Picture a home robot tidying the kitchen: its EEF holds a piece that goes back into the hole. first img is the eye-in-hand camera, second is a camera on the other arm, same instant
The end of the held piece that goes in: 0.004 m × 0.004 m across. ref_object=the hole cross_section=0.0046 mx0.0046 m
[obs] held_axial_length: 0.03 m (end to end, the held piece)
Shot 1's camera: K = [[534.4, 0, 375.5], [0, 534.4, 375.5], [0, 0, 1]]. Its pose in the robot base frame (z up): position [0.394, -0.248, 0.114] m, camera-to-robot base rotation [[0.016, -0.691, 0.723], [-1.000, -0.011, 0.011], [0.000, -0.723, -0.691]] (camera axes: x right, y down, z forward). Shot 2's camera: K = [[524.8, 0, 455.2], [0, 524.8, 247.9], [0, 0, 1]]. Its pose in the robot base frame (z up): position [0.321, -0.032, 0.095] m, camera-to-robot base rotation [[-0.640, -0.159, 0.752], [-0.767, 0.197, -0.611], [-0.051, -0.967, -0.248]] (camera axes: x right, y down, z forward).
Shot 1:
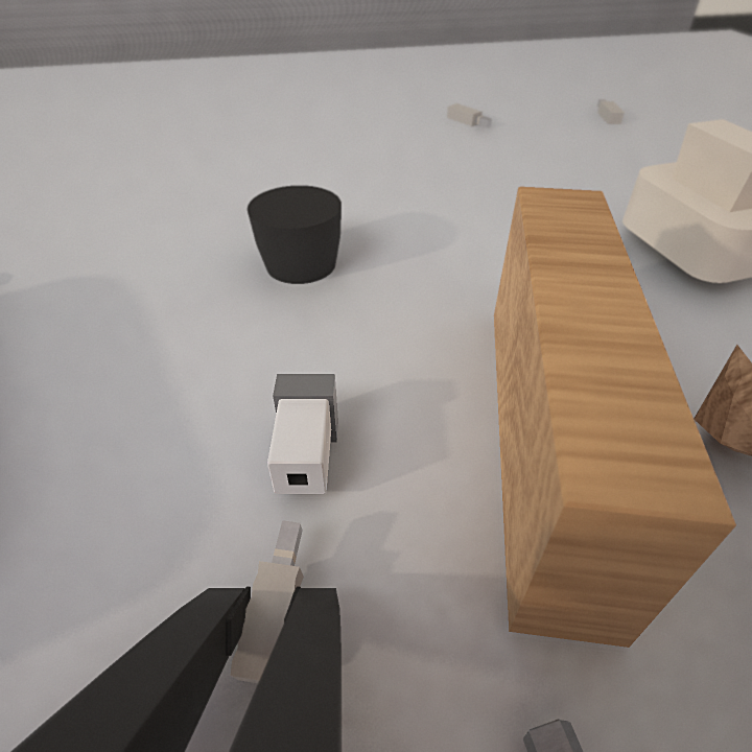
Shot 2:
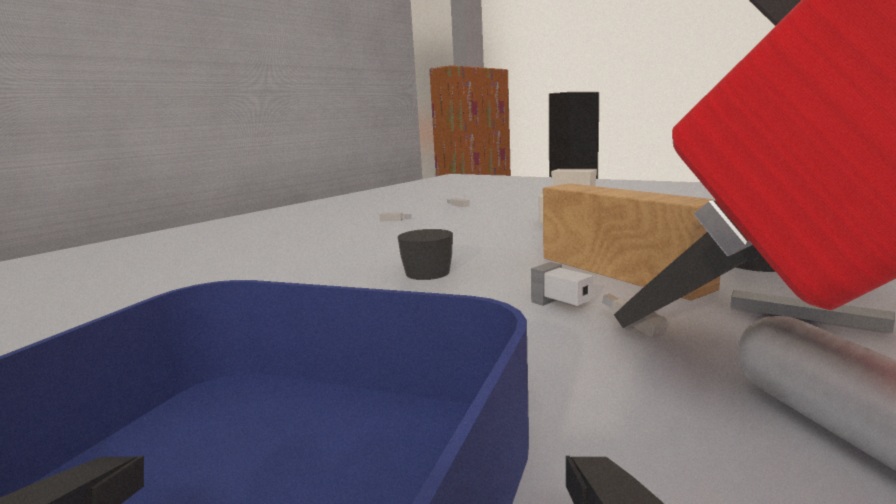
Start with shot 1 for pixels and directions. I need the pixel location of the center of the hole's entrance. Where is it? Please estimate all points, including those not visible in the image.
[297, 479]
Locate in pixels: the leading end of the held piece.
[292, 524]
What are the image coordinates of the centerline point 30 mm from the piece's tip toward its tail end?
[254, 680]
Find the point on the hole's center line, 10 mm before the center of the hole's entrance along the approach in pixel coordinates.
[292, 517]
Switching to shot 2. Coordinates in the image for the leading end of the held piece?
[605, 297]
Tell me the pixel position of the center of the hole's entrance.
[585, 290]
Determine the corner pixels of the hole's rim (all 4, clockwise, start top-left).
[582, 287], [588, 284], [588, 293], [582, 296]
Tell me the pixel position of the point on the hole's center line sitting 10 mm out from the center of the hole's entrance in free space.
[603, 295]
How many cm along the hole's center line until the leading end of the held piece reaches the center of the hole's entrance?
1.12 cm
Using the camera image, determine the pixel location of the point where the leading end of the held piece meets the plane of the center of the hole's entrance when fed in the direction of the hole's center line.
[585, 292]
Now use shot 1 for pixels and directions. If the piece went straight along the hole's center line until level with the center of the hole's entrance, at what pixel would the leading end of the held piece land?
[298, 482]
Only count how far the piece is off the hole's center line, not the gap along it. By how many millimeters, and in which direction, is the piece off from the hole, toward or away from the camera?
1.0 mm away from the camera
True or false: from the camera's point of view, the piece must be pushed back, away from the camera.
False
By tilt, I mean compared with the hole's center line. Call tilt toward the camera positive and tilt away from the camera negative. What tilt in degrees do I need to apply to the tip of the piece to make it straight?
-12°
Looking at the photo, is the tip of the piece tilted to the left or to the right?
To the right.
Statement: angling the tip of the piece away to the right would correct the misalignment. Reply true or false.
false
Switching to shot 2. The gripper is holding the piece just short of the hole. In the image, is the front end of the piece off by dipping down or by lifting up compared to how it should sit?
up
